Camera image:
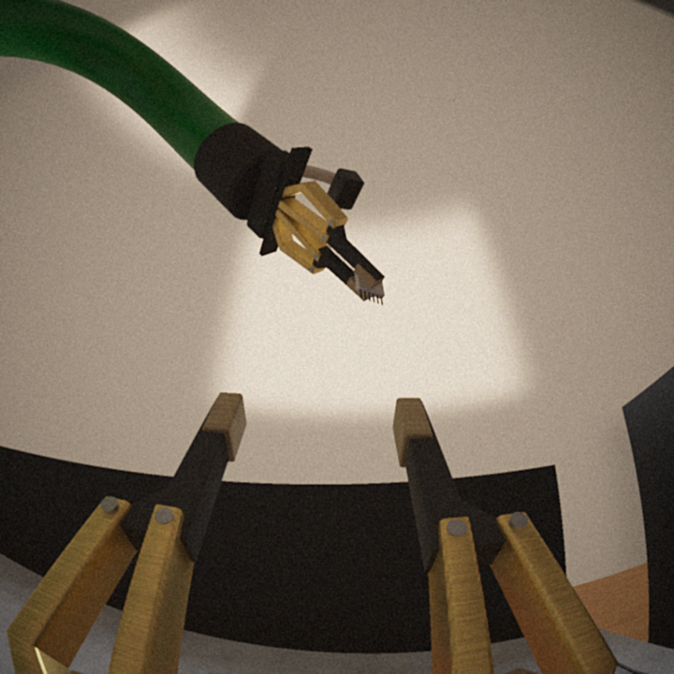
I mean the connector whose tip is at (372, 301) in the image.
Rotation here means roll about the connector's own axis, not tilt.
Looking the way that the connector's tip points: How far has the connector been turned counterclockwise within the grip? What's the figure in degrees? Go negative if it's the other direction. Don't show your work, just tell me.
5.6

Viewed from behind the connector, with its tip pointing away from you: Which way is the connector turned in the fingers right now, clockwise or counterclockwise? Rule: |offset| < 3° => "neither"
counterclockwise

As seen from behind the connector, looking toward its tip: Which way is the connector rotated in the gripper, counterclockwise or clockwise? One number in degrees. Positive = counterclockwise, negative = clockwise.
5.6
